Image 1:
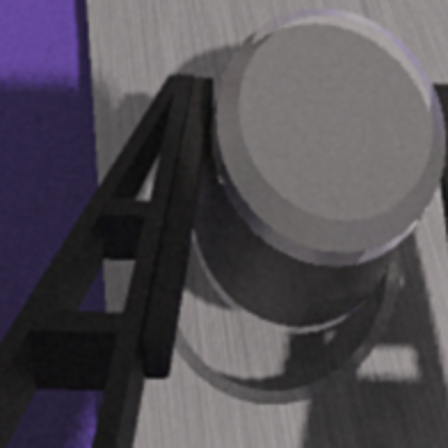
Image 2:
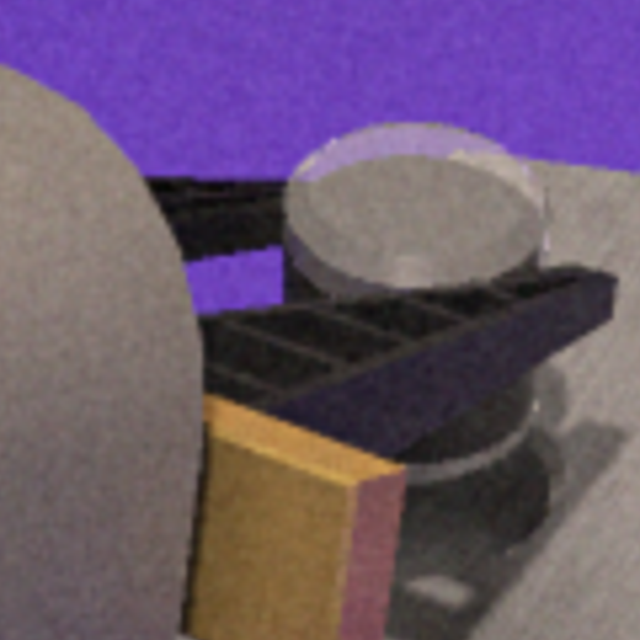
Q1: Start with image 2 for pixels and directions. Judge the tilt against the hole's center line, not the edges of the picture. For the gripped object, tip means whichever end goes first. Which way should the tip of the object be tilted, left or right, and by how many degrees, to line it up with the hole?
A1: Right, 8 degrees
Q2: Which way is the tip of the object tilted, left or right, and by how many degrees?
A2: Left, 8 degrees
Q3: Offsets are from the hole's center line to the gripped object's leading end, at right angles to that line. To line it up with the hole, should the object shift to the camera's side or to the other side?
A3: the other side
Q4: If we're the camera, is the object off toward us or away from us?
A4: toward us
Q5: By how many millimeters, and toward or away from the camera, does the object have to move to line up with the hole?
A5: 1.1 mm away from the camera.
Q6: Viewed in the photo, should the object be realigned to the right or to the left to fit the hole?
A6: Left
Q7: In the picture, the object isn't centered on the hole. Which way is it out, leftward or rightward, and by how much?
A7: Rightward, 1.2 mm
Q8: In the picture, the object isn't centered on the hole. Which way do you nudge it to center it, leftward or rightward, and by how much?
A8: Leftward, 1.2 mm
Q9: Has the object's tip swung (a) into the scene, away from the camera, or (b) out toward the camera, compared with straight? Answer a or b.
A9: a
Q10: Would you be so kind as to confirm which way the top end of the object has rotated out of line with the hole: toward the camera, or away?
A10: Toward
